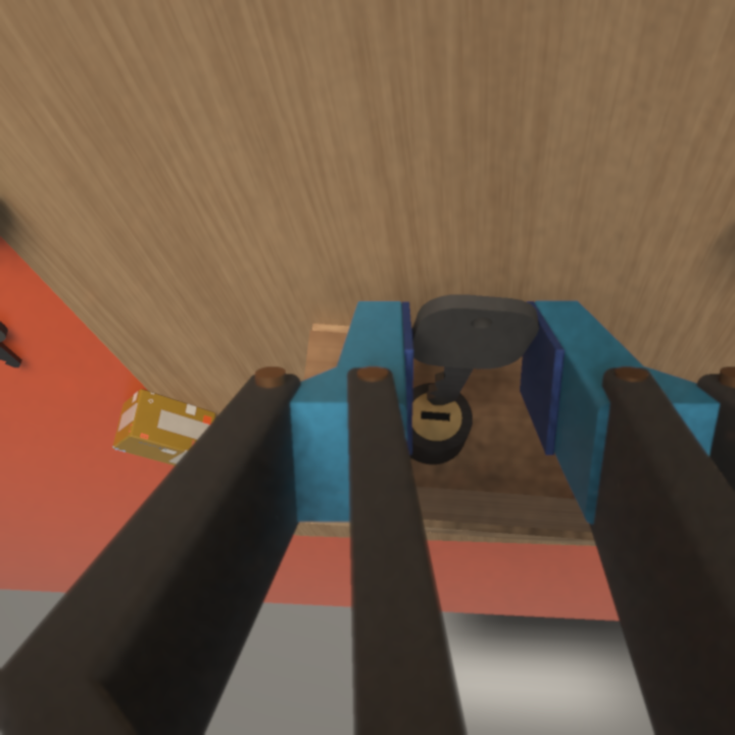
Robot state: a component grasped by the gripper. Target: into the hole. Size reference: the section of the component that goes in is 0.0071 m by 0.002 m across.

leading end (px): (437, 401)
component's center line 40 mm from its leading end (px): (481, 315)
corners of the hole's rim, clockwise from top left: (420, 410), (450, 413), (450, 421), (420, 419)
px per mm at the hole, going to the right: 4.0
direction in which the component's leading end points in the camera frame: [-0.12, 0.45, 0.88]
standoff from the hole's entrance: 8 mm
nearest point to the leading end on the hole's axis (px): (439, 402)
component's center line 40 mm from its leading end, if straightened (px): (464, 314)
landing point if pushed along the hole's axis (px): (433, 415)
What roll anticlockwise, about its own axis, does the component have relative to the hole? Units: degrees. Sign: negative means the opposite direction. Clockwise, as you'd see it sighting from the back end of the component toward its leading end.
+3
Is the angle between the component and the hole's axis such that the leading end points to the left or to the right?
left
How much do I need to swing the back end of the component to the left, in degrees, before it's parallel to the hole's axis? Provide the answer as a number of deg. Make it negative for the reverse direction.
+5
